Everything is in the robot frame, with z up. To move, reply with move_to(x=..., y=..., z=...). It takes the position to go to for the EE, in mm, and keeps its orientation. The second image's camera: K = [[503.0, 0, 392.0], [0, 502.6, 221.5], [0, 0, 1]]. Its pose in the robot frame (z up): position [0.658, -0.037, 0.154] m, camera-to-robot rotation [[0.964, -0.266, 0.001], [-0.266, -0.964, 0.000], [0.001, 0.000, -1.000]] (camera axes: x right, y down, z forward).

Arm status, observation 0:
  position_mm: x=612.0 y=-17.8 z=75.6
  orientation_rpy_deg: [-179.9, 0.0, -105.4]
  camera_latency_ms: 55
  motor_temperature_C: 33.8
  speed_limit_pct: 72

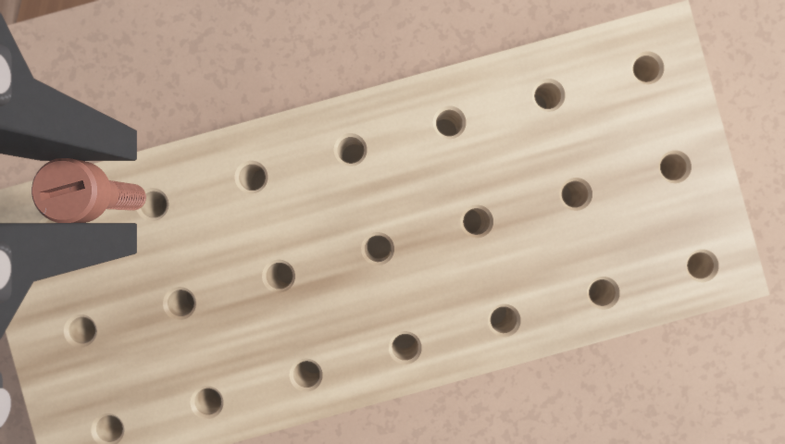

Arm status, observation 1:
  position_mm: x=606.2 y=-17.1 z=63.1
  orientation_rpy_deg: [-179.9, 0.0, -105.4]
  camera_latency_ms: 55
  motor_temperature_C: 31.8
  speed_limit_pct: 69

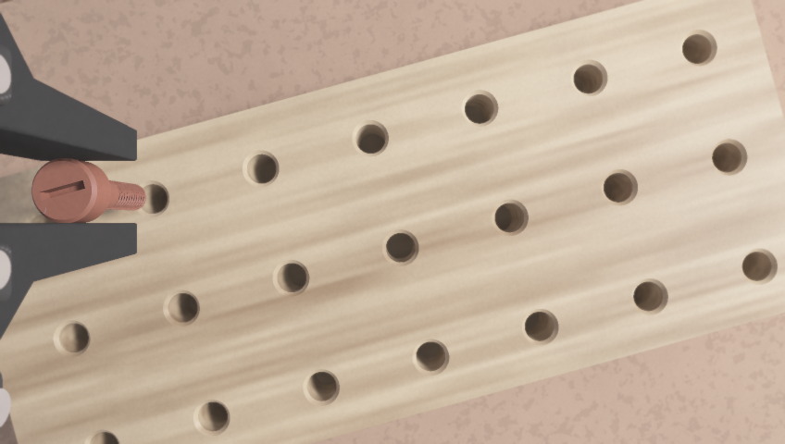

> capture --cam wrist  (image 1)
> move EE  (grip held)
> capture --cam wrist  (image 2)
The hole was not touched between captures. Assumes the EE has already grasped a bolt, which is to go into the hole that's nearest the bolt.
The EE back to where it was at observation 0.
move_to(x=612.0, y=-17.8, z=75.6)
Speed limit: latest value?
69%
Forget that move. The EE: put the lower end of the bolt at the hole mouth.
move_to(x=606.2, y=-17.1, z=54.9)
